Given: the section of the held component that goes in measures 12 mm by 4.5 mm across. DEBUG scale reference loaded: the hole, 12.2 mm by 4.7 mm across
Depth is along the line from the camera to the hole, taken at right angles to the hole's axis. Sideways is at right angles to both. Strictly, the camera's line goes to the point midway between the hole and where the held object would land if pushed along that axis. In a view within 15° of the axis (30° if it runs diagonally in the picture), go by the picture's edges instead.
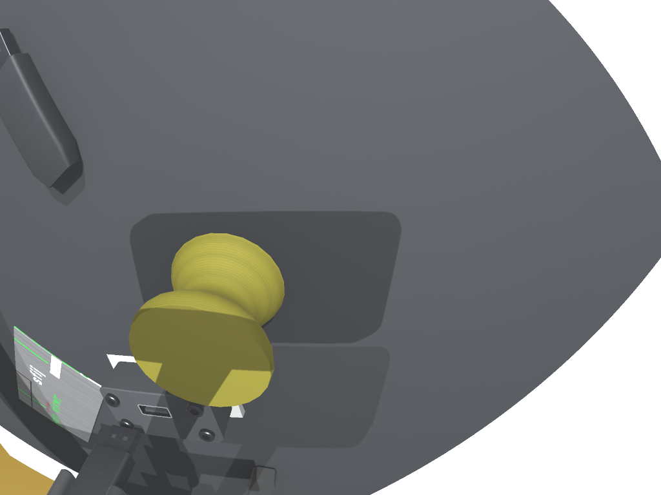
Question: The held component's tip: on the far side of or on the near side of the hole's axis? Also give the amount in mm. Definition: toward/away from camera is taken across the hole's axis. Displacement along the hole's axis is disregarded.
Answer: Far side, 17.4 mm
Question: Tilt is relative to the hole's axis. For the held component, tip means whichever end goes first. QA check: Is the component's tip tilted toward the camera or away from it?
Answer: The tip is tilted 2° away from the camera.
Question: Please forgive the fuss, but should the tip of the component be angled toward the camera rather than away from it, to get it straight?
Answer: Yes
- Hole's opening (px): [154, 411]
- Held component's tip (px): [127, 430]
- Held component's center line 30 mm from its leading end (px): [96, 491]
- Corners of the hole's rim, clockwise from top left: [138, 405], [166, 408], [171, 417], [143, 413]
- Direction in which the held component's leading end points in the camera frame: [-0.03, -0.34, 0.94]
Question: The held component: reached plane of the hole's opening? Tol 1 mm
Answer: No
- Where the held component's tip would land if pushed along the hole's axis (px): [130, 423]
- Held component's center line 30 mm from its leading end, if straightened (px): [96, 492]
